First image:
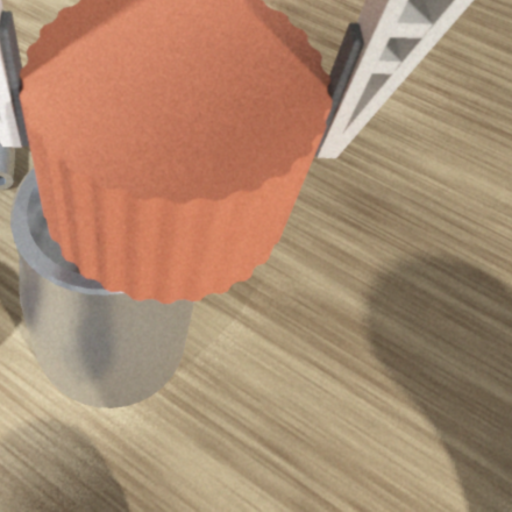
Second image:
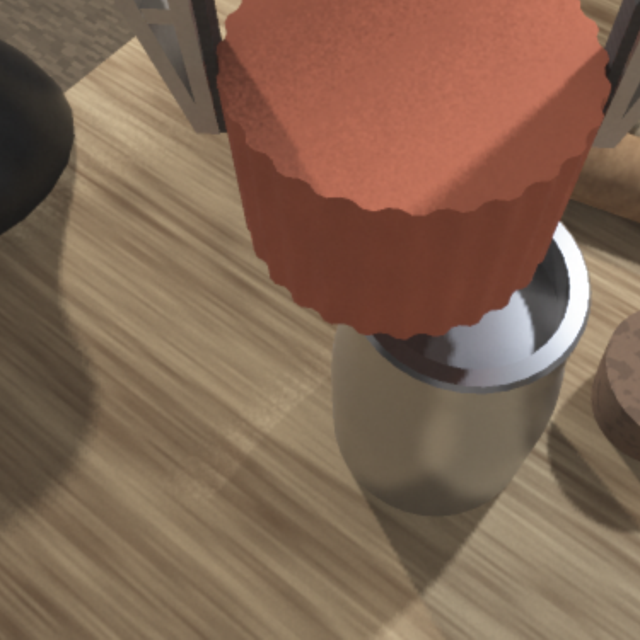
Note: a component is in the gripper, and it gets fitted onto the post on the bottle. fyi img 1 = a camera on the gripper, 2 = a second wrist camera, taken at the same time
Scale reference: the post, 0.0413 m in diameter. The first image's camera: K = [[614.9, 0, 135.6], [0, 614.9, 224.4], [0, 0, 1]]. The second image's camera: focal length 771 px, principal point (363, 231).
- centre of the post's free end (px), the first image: (103, 208)
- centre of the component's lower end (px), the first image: (164, 193)
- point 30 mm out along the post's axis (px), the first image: (99, 115)
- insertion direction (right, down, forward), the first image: [-0.02, 0.54, 0.84]
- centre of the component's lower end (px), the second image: (398, 198)
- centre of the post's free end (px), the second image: (469, 274)
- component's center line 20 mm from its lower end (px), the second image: (407, 113)
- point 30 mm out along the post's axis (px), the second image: (498, 166)
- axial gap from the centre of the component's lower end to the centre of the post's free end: 1.4 cm
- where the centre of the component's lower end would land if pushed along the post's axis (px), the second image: (394, 245)
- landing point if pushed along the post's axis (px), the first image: (160, 230)
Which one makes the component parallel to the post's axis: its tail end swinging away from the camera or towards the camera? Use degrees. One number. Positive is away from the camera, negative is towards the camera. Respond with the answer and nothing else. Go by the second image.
0
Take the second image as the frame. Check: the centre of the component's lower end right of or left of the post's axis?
left
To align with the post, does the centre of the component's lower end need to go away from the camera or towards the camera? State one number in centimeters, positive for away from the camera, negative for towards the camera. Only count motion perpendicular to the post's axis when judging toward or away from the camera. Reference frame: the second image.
-0.3
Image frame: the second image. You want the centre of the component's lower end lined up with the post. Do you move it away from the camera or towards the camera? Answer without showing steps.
towards
